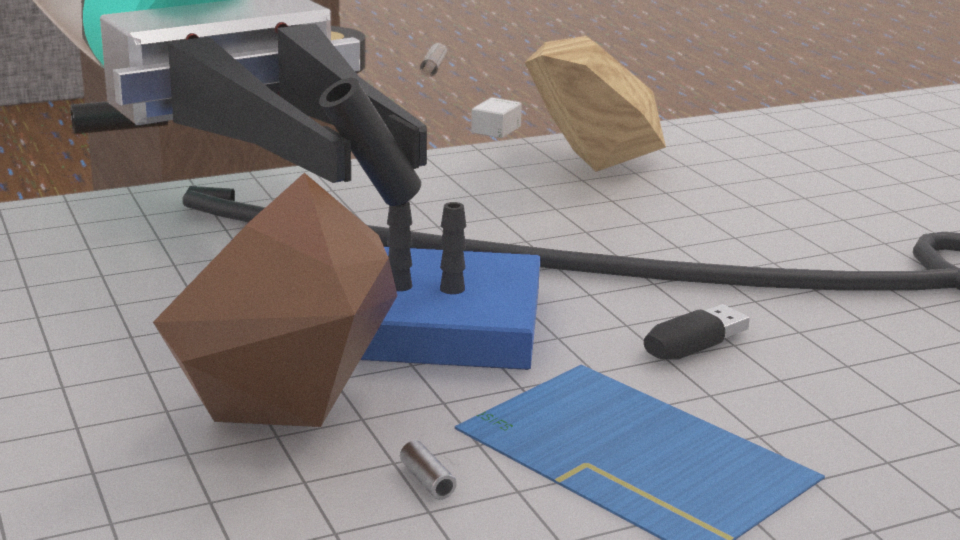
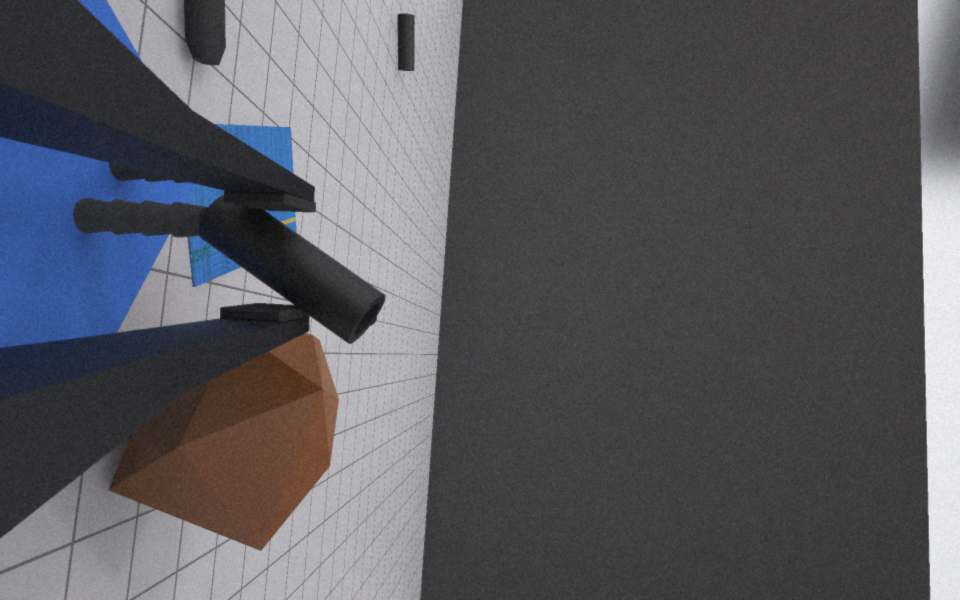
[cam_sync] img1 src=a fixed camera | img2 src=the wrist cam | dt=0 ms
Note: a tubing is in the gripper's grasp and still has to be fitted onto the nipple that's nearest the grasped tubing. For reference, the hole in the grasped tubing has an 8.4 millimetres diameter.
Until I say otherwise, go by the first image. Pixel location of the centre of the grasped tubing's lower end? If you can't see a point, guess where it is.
(403, 191)
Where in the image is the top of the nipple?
(399, 202)
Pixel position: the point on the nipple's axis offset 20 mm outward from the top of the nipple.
(399, 141)
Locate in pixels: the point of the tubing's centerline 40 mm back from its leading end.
(339, 93)
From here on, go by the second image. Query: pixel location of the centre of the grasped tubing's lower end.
(221, 215)
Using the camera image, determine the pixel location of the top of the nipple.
(206, 221)
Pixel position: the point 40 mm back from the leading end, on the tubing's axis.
(365, 318)
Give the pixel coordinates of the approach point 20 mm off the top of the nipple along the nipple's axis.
(293, 225)
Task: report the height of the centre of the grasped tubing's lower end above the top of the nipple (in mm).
3 mm
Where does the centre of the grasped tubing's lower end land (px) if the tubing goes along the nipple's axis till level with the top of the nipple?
(206, 215)
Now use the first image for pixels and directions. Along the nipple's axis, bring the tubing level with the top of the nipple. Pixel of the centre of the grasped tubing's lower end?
(403, 202)
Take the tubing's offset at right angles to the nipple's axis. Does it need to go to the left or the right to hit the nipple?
left
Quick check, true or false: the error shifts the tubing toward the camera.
False
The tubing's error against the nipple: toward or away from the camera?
Away
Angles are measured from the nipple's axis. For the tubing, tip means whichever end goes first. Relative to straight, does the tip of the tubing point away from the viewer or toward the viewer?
away
